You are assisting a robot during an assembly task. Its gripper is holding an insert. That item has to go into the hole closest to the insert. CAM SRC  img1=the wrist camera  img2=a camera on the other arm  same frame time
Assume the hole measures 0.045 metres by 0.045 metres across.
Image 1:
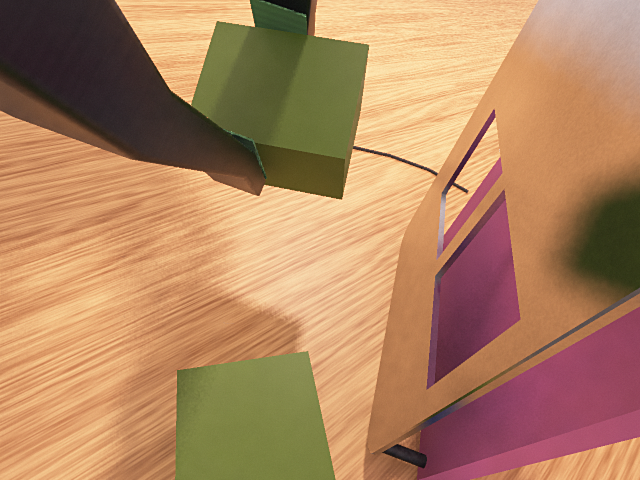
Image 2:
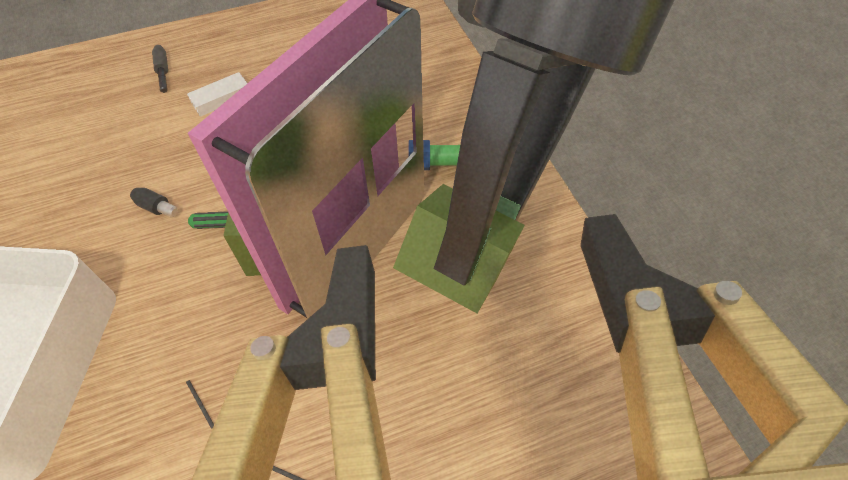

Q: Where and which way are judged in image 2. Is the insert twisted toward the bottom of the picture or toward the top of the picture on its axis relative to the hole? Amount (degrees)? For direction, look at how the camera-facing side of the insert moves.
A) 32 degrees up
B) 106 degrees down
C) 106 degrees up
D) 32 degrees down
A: A
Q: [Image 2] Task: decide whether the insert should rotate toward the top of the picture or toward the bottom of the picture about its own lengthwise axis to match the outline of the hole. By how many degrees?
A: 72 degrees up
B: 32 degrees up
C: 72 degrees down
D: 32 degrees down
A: D
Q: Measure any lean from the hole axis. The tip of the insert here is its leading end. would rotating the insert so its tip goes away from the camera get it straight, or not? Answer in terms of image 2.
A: yes
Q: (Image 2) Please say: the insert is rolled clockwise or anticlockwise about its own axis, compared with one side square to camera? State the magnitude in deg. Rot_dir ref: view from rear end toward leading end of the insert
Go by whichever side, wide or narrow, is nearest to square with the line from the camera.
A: Anticlockwise, 28 degrees
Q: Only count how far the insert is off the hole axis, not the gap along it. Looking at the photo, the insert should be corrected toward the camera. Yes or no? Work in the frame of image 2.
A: No
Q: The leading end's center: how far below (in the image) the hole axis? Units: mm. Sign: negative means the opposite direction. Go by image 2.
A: -11.7
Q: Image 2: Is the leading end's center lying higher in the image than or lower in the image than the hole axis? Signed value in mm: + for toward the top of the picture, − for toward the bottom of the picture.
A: 11.7
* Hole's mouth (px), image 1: [465, 185]
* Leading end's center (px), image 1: [354, 131]
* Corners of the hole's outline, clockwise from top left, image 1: [494, 107], [502, 172], [436, 260], [441, 192]
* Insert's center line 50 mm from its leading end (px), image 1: [222, 108]
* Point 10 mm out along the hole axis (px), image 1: [440, 176]
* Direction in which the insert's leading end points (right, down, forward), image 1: [0.98, 0.20, -0.08]
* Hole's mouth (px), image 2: [343, 207]
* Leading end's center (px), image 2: [418, 224]
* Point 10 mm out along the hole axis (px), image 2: [357, 215]
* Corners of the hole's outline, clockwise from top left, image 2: [362, 157], [370, 205], [325, 255], [311, 211]
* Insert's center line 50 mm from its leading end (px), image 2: [500, 267]
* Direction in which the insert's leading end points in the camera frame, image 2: [-0.87, -0.46, 0.16]
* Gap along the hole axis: 47.7 mm
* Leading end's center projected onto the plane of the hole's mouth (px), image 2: [349, 188]
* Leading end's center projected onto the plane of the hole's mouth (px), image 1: [479, 175]
